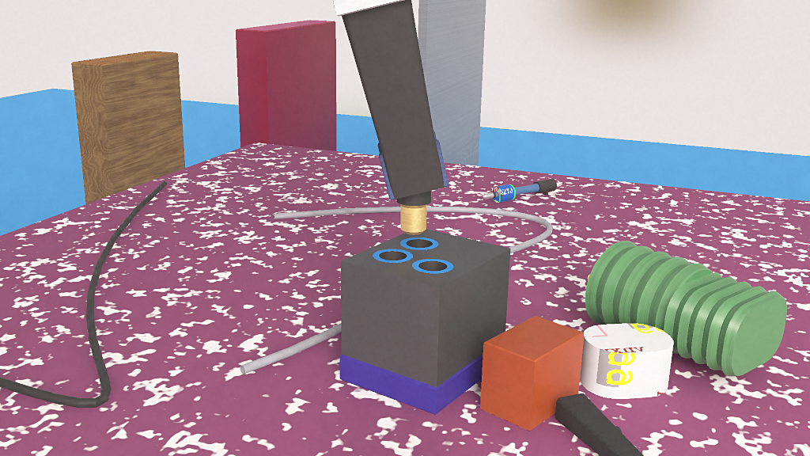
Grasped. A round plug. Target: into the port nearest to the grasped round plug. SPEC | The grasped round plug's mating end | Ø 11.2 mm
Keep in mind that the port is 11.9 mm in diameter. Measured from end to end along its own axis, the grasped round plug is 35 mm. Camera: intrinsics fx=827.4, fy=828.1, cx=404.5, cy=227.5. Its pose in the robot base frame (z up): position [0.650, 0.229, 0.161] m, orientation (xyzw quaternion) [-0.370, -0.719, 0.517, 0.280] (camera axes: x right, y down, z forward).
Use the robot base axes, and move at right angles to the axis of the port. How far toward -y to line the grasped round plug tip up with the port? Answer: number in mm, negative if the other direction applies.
+0.2

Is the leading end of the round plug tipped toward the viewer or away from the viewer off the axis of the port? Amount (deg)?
toward, 0.4 degrees

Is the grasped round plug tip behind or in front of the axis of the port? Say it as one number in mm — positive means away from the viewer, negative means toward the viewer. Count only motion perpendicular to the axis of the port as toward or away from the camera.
-4.6

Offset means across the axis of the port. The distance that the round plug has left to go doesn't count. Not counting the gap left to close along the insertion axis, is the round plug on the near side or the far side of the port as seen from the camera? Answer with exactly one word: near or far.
near

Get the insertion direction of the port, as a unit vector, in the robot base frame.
[0.00, 0.00, -1.00]

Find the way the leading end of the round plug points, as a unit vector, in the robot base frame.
[0.00, 0.01, -1.00]

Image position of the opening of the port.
(419, 243)

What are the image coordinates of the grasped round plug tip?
(413, 232)

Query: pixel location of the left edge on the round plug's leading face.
(404, 231)

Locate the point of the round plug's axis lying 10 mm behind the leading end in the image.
(413, 210)

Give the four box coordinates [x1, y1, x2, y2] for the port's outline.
[405, 239, 432, 248]

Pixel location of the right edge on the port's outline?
(432, 243)

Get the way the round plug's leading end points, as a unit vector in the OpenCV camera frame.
[-0.01, 0.95, 0.30]

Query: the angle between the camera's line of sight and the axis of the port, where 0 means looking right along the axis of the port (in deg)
71.0 degrees

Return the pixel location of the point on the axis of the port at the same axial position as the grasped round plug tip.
(419, 229)

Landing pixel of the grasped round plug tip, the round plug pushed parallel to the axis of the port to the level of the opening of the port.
(412, 246)

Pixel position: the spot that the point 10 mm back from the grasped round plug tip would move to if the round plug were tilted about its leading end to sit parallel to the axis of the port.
(413, 210)
